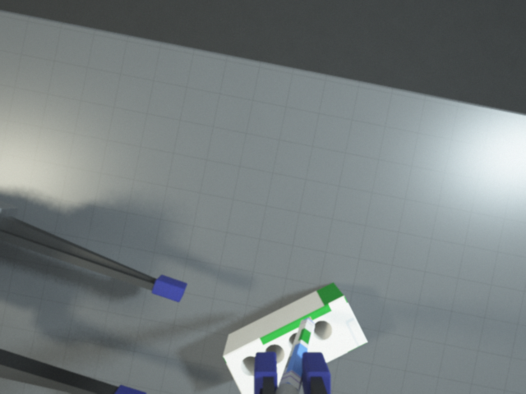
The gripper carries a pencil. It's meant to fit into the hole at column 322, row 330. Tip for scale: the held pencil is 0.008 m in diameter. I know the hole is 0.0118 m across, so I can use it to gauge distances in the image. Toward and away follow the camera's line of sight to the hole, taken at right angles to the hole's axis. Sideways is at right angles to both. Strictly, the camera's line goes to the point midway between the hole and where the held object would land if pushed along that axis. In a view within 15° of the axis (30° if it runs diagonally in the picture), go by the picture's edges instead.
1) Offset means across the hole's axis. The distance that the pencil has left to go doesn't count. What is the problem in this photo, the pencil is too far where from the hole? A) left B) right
A
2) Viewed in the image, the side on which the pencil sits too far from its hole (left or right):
Left
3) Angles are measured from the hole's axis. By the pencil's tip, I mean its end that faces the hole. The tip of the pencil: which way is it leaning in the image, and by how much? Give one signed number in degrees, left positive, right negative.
-12°
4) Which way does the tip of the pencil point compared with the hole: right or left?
Right
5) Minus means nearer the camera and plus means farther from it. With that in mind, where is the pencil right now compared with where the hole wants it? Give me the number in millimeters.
-12.7 mm
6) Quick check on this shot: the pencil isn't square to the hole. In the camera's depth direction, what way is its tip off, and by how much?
Away from the camera, 5°
